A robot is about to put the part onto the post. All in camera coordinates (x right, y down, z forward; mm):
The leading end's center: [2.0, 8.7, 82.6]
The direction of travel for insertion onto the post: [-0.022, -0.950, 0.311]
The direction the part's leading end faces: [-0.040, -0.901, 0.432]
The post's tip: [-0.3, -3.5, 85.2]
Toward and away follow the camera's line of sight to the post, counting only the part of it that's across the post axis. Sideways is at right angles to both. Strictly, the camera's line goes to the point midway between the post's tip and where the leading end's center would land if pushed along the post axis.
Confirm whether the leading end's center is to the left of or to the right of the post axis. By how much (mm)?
2 mm right
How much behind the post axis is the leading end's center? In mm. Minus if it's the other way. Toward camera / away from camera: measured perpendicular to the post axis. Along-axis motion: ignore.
1
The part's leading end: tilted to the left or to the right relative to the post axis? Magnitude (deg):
1 degree left
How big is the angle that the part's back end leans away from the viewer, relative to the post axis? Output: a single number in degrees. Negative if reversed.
-8
